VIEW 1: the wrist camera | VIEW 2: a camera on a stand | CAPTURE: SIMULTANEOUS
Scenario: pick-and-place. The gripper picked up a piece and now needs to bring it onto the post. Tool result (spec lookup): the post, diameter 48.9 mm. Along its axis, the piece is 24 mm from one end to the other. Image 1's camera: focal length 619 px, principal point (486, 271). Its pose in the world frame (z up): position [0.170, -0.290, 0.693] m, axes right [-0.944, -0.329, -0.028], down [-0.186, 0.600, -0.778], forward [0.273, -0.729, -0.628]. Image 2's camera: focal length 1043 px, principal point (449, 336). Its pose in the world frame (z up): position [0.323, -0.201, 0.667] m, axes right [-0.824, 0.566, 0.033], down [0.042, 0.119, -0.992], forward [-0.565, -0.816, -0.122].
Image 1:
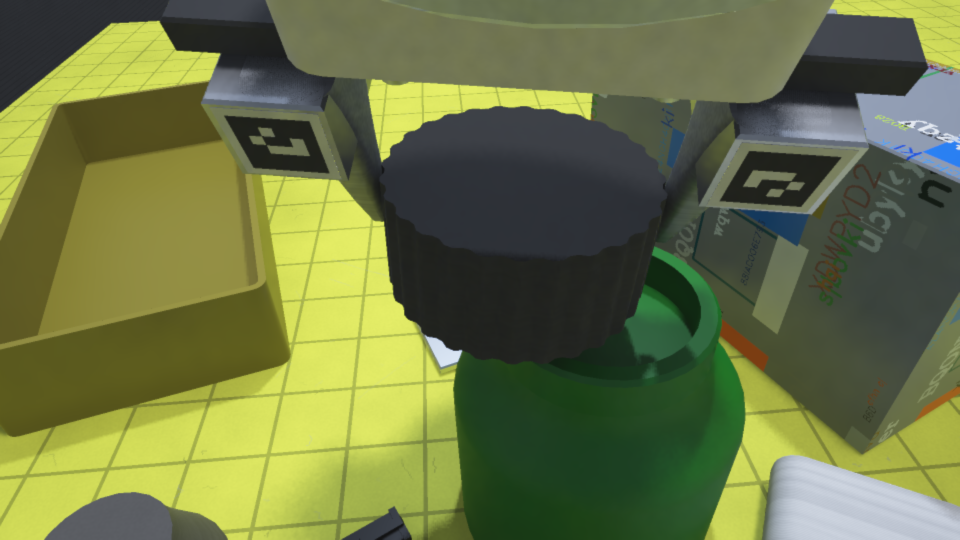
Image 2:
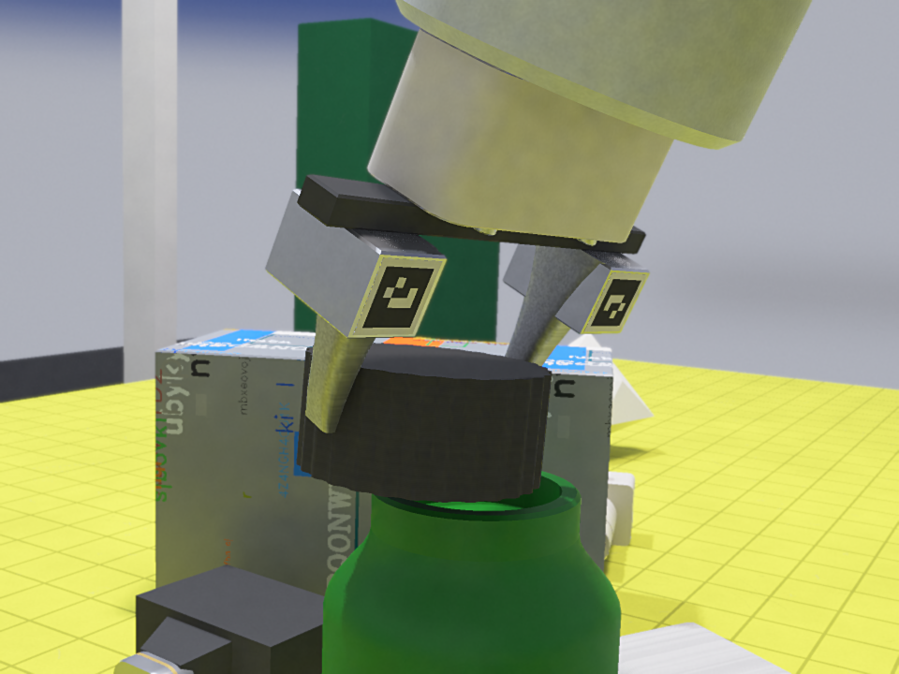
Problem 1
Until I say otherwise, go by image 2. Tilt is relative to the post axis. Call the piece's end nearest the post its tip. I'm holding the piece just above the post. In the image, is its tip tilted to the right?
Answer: No

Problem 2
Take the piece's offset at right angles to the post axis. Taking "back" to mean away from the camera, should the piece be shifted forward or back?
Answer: back

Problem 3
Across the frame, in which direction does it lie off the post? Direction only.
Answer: left

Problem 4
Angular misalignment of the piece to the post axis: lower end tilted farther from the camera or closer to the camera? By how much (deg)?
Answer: closer, 1°

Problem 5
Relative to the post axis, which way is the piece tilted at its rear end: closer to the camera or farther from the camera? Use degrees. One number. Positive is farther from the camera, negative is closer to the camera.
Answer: 1
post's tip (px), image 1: (605, 298)
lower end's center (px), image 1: (515, 268)
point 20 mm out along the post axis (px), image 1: (615, 222)
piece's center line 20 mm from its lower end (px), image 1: (521, 190)
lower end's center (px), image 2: (418, 469)
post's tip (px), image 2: (476, 486)
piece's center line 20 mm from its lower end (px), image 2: (427, 379)
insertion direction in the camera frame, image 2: [-0.03, 0.99, 0.12]
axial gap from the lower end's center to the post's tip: 7 mm
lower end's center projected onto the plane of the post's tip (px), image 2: (417, 501)
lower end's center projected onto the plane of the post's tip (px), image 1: (515, 294)
